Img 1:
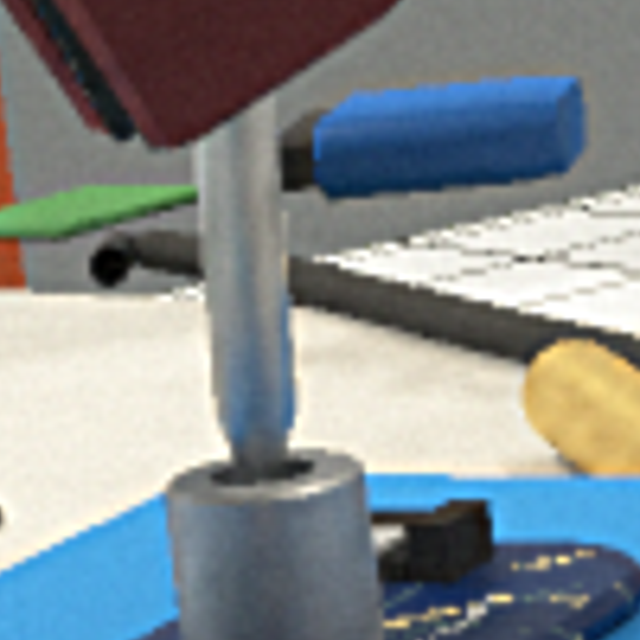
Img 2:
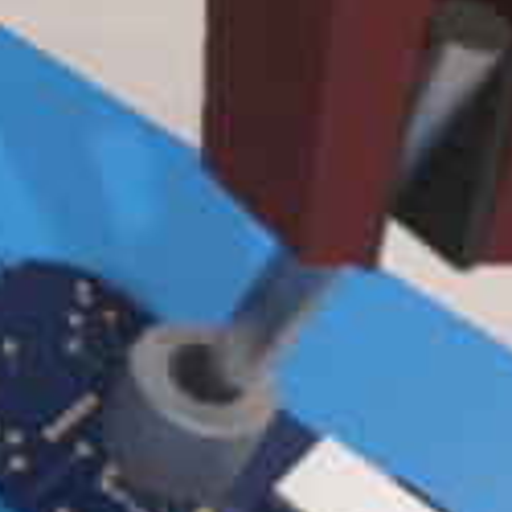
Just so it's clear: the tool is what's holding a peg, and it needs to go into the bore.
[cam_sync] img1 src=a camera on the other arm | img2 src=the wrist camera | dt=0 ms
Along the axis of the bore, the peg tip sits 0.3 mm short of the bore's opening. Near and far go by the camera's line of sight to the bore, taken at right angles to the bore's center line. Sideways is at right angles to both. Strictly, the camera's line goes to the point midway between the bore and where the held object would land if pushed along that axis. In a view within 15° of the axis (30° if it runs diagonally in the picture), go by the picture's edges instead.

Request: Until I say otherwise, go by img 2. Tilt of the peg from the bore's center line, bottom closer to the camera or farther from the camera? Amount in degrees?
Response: farther, 1.8°
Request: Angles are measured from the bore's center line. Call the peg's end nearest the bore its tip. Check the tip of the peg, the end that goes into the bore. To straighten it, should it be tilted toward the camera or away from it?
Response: Toward the camera
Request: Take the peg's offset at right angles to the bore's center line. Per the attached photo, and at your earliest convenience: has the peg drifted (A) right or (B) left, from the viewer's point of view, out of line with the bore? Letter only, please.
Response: A
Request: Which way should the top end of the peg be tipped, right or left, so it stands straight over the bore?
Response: It should be tipped left.
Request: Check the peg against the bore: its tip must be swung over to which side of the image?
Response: Right
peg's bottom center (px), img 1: x=260, y=462
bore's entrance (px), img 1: x=262, y=472
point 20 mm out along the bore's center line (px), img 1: x=219, y=135
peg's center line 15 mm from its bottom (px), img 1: x=240, y=209
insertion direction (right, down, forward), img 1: [0.13, 0.99, 0.03]
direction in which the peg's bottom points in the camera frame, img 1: [0.08, 1.00, -0.02]
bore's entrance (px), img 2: x=206, y=373
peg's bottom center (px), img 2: x=227, y=376
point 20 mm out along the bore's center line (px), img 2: x=288, y=216
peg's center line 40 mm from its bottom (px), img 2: x=460, y=40
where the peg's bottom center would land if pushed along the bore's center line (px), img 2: x=226, y=378
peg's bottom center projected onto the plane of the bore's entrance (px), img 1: x=260, y=466
